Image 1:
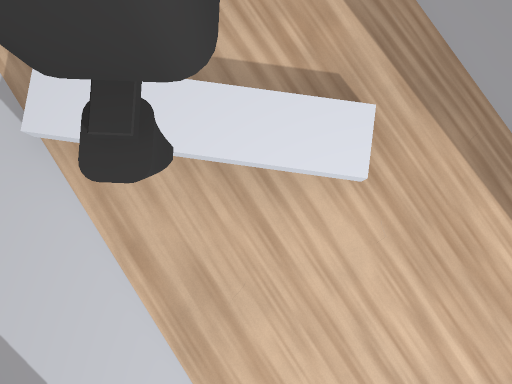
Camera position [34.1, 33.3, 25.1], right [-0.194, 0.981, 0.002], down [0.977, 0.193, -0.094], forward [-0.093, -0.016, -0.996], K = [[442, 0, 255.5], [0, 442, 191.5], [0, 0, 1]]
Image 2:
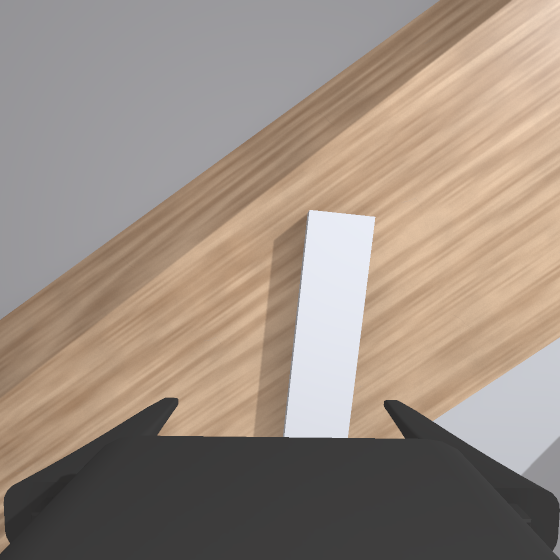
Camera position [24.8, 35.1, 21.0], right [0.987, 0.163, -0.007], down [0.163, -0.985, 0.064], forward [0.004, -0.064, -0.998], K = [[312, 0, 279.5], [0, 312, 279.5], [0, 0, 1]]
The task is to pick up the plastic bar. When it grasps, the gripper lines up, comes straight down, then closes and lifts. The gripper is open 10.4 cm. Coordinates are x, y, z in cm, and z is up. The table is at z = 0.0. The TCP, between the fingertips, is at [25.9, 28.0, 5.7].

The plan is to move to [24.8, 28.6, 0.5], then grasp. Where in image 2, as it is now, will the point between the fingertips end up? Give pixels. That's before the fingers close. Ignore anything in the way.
[267, 355]

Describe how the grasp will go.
A finger hits the plastic bar on the way in.

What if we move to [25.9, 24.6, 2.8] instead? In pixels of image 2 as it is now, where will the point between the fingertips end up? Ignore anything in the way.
[272, 433]

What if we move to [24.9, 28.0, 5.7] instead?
[261, 399]

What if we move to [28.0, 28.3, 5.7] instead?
[323, 402]

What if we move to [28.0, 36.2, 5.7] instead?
[350, 248]
